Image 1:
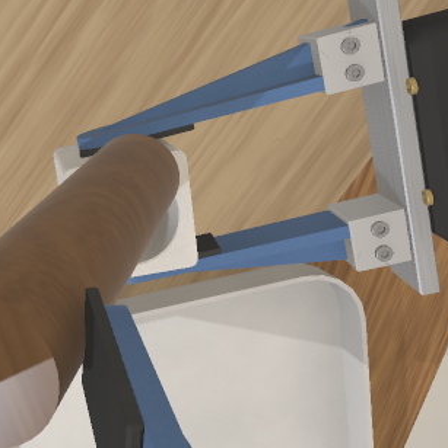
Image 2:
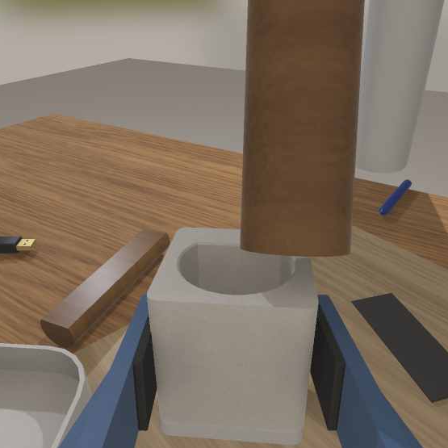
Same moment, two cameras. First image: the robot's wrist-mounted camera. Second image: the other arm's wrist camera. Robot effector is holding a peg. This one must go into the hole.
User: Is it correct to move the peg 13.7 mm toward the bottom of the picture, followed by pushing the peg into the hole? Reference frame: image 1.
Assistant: No. Tilt the peg's tail end 22° to the right and 4° toward the top of the picture, pivoting on its tip. Turn it 12° clockwise, as seen from its tail end. Then make that move, and push it straight in.
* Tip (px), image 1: (135, 177)
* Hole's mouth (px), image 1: (132, 218)
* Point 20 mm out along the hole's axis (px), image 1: (145, 236)
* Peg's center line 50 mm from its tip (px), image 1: (91, 230)
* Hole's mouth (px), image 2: (236, 260)
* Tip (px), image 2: (294, 249)
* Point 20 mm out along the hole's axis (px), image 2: (237, 183)
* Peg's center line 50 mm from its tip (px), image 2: (303, 28)
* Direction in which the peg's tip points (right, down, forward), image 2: [-0.03, 1.00, 0.09]
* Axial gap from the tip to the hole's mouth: 4.7 mm
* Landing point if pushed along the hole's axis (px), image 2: (292, 267)
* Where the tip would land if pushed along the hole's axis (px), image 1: (132, 174)
